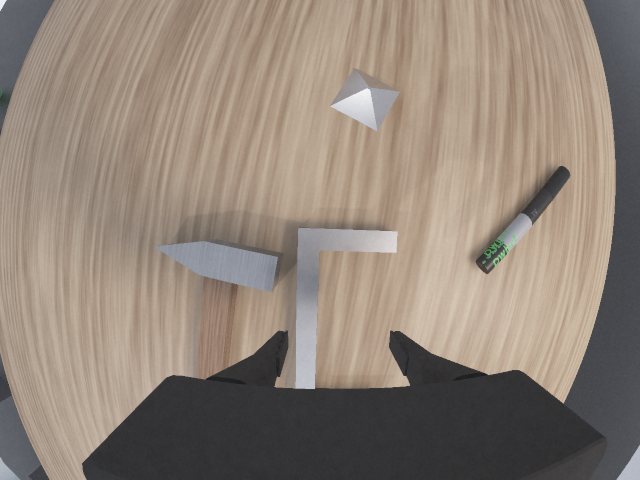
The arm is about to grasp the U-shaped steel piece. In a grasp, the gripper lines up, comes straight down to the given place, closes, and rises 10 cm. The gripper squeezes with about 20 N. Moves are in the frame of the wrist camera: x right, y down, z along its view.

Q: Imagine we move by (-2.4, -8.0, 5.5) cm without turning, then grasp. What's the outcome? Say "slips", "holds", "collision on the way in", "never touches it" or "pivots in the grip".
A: never touches it

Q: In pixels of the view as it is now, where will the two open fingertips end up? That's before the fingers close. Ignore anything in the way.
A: (264, 209) and (341, 210)

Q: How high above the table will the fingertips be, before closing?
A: 0.7 cm

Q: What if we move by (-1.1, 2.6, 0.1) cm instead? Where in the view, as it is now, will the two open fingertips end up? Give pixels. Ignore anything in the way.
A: (271, 376) and (368, 378)

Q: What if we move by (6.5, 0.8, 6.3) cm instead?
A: (378, 320) and (444, 317)
